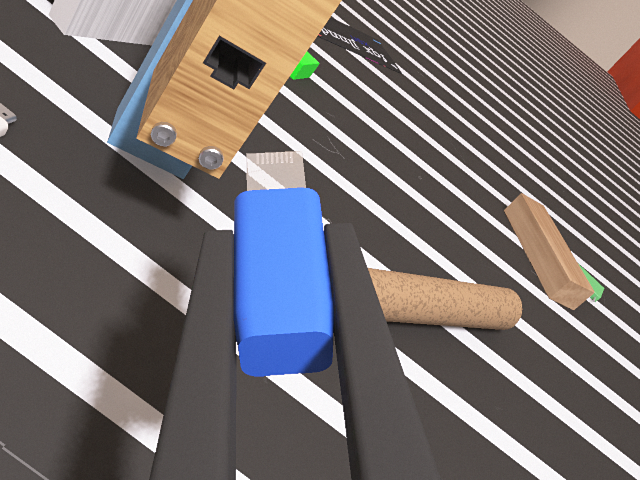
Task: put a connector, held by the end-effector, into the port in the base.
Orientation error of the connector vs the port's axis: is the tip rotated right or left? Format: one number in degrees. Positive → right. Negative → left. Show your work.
Tip at (275, 164)
50 mm back along its center line: (286, 354)
If it were straight, that would be at (282, 338)
The difference has a component of 4.4 px right
At about 6.31 px/mm, that's 4.4 / 6.31 = 0.7 mm
Its back end leans asin(0.7 / 50) = 1° that way, so its tip points left
Answer: -1

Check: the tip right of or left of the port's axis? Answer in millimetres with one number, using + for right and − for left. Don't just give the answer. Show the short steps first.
Tip at (275, 164), port at (234, 63)
Gap along the axis ≈ 41.5 mm
Pushed straight in, it lands at (271, 76)
Its miss has a component of 36.5 px right
Scale that way ≈ 3.92 px/mm
Offset = 36.5 / 3.92 = 9.3 mm
Answer: 9.3

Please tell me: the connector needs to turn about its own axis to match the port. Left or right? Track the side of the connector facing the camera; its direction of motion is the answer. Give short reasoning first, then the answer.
Across its tip, its midline runs from (247, 165) to (302, 162)
Matched to the port, that would run from (251, 152) to (297, 175)
So it's rolled about 35° left
Answer: right

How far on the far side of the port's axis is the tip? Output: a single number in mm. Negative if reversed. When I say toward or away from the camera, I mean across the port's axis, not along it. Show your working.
Tip at (275, 164), port at (234, 63)
Gap along the axis ≈ 41.5 mm
Pushed straight in, it lands at (271, 76)
Its miss has a component of 12.7 px away from the camera
Scale that way ≈ 3.63 px/mm
Offset = 12.7 / 3.63 = 3.5 mm
Answer: 3.5

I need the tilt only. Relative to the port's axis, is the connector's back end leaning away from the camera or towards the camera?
away

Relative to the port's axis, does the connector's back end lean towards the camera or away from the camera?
away
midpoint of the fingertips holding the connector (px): (279, 239)
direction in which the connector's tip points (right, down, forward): [-0.09, -0.69, 0.72]
